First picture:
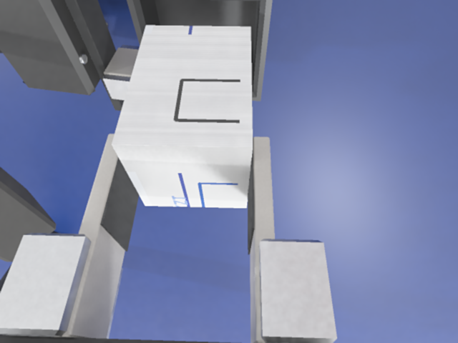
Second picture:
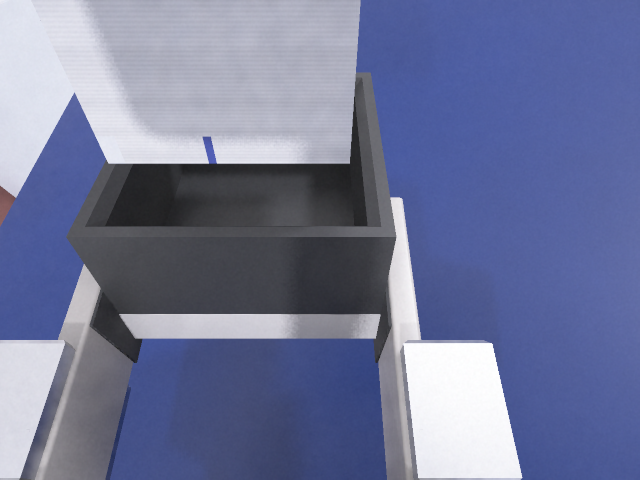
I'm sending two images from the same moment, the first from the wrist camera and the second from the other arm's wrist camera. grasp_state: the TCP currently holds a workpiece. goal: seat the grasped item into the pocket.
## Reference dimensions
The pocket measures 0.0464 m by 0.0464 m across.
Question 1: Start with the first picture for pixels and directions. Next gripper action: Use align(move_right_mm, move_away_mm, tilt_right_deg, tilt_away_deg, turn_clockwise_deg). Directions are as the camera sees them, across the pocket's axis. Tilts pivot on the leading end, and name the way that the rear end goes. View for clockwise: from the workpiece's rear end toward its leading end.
align(0.0, 0.0, 0, 0, 0)
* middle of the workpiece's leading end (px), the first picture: [202, 68]
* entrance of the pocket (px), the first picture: [203, 55]
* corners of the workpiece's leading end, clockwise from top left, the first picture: [146, 25], [250, 26], [246, 102], [165, 101]
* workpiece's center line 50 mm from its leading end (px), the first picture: [191, 166]
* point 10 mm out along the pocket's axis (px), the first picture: [202, 70]
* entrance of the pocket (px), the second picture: [249, 138]
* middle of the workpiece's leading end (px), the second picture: [243, 98]
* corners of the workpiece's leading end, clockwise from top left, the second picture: [165, 51], [341, 51], [349, 163], [108, 163]
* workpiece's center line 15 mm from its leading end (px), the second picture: [231, 17]
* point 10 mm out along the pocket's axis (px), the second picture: [242, 94]
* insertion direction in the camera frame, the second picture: [0.00, 0.66, 0.75]
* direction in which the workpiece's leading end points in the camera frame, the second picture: [0.00, 0.66, 0.75]
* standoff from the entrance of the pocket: 9.0 mm
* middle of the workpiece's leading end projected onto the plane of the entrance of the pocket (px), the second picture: [249, 138]
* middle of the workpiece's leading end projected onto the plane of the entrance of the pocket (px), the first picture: [203, 55]
